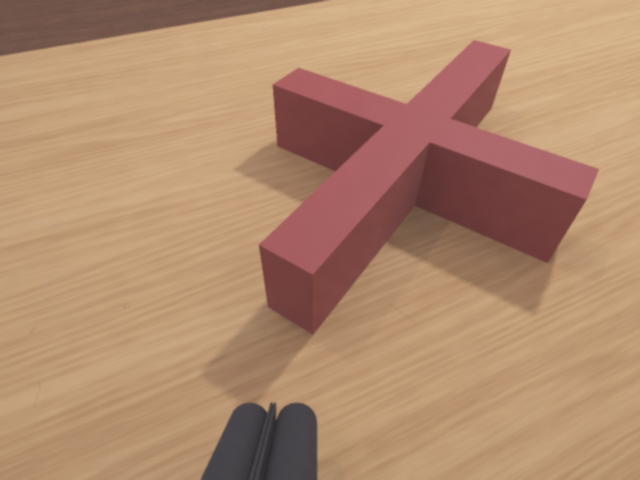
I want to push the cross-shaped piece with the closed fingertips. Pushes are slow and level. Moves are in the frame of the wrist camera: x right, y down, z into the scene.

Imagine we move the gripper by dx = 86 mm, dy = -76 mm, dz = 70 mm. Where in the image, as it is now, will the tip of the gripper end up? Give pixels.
(509, 168)

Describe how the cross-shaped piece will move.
It slides, and turns counterclockwise by about 25° (seen from above).
